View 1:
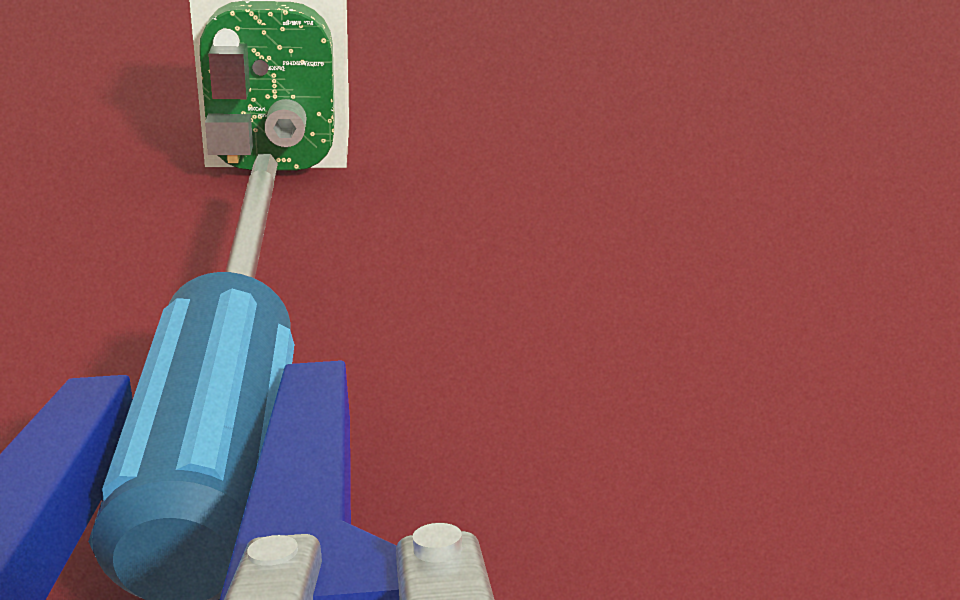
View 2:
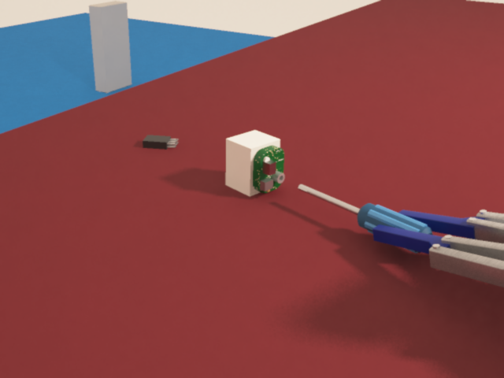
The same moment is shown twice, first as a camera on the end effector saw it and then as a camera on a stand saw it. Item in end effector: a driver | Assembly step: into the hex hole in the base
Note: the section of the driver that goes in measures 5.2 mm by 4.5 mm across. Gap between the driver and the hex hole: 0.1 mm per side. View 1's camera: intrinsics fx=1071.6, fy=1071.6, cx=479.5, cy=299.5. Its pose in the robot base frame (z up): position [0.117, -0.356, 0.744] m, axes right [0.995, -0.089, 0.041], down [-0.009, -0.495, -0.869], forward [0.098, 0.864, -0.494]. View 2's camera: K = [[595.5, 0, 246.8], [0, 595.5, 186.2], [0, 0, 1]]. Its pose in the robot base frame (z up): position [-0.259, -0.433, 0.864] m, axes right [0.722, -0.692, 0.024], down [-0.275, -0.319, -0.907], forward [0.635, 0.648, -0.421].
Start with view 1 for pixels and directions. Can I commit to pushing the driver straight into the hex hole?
No. Twist the driver 4 degrees clockwise, as seen from its tail end. Shift the driver 2.5 mm to the right. Then guide it straight in.
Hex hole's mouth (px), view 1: (284, 128)
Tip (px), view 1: (265, 163)
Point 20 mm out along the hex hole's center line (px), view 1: (278, 160)
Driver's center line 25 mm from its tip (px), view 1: (254, 212)
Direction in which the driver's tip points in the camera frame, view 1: [-0.08, -0.50, 0.86]
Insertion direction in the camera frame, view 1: [-0.08, -0.50, 0.86]
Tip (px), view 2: (299, 186)
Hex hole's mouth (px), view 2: (281, 178)
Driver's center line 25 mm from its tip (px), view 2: (322, 196)
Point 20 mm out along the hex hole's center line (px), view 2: (298, 185)
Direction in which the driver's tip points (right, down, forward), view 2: [-0.69, -0.32, 0.65]
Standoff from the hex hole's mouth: 24.0 mm
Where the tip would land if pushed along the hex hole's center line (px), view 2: (279, 178)
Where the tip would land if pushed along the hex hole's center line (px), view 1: (274, 124)
